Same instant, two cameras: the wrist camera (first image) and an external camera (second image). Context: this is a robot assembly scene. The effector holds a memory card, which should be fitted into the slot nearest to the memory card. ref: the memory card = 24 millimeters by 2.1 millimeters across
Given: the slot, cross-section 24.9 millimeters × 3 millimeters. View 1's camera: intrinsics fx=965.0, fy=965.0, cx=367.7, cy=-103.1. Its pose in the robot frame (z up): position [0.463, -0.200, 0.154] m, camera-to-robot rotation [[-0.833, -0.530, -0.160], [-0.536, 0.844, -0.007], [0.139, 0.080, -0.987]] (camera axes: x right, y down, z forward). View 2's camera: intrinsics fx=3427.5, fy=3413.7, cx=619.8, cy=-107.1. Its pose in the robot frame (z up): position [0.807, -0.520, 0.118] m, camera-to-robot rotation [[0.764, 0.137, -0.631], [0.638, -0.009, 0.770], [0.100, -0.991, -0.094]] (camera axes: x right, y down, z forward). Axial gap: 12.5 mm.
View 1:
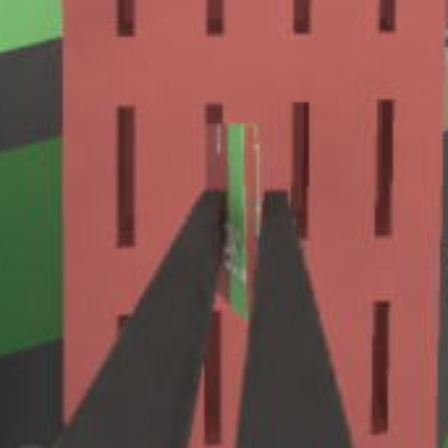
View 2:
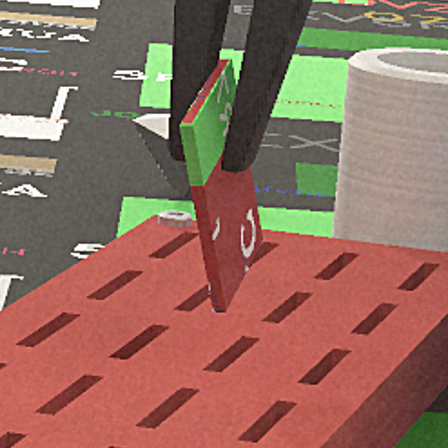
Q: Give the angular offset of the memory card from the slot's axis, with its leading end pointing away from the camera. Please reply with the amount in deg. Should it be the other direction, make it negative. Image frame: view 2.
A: +14.7

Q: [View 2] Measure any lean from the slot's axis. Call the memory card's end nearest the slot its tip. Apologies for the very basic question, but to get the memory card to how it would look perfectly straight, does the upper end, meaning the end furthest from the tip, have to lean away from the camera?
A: Yes

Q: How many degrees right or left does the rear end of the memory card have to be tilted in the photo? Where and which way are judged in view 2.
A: 13.6° right.

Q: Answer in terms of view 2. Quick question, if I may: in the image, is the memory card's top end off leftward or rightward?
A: It is off 13.6° leftward.
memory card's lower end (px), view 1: (212,201)
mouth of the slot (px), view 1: (213,174)
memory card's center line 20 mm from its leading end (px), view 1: (234,212)
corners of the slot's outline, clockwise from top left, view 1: (205,103), (223,103), (222,243), (204,244)
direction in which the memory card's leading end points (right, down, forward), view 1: [-0.31, 0.22, 0.93]
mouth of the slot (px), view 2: (232,353)
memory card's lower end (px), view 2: (238,276)
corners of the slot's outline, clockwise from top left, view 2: (202,369), (242,336), (260,338), (221,372)
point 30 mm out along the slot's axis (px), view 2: (249,165)
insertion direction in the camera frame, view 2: [-0.10, 0.99, 0.09]
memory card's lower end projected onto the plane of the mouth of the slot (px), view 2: (231,354)
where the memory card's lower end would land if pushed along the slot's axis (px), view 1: (214,173)
